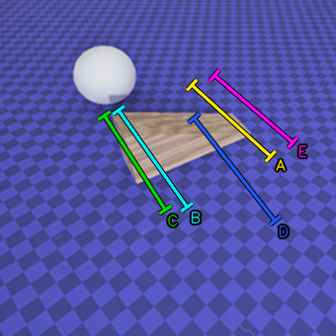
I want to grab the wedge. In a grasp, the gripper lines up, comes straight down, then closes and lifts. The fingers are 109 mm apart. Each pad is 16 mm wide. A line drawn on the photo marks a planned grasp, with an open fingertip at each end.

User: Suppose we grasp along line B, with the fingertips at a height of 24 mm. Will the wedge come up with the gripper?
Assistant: Yes
